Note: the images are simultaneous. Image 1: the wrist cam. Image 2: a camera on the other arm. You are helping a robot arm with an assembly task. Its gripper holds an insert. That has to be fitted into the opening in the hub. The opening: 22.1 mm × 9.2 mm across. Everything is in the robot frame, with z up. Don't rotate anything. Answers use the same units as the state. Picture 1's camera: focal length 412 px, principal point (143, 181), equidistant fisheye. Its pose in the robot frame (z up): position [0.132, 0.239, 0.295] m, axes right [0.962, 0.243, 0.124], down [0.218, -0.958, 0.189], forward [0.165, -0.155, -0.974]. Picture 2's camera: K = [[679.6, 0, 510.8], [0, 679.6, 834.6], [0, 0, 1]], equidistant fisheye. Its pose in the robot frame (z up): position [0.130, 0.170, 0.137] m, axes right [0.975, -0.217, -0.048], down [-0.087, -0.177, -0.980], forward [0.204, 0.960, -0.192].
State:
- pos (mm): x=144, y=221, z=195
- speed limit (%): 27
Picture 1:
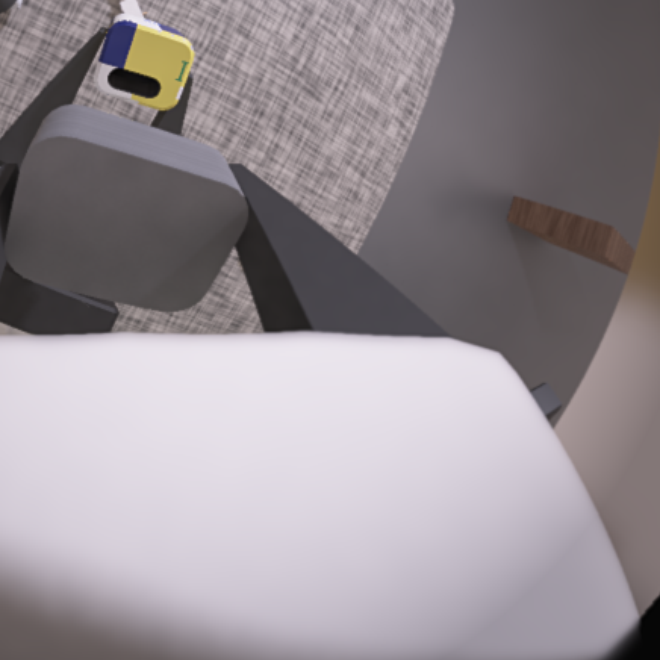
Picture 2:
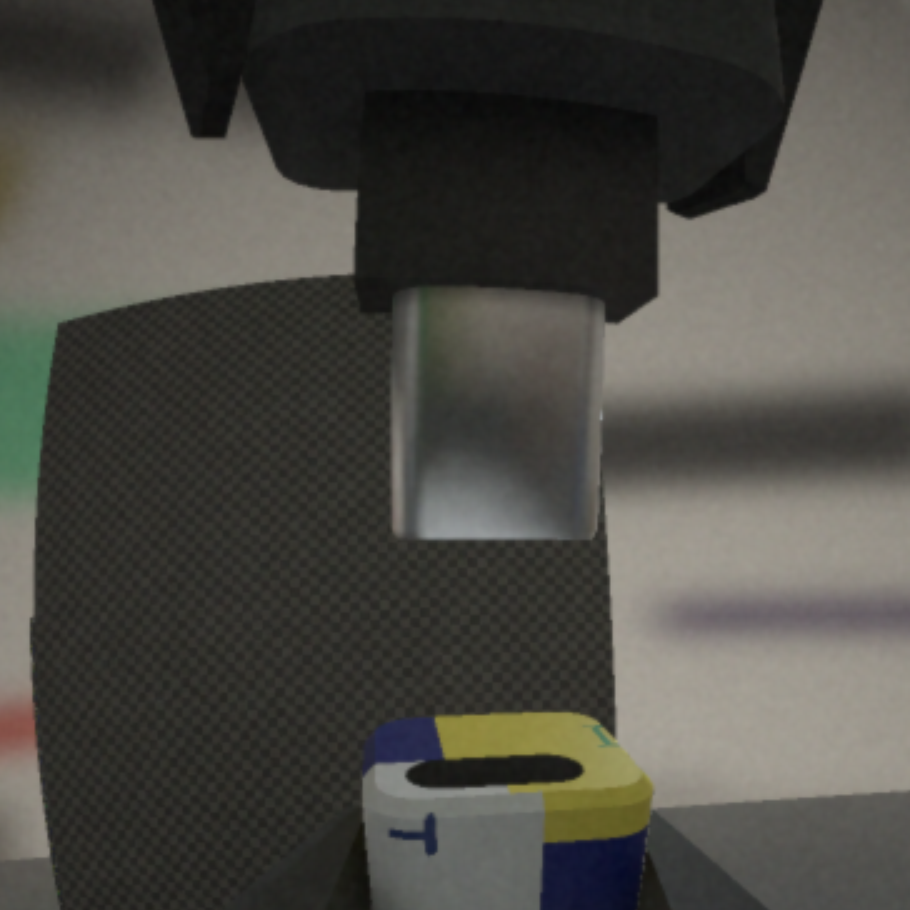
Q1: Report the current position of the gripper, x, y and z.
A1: x=144, y=221, z=195
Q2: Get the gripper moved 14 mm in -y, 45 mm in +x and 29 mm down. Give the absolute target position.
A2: x=189, y=207, z=166
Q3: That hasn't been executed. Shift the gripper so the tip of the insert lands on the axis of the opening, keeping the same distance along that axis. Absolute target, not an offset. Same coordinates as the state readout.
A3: x=146, y=230, z=198
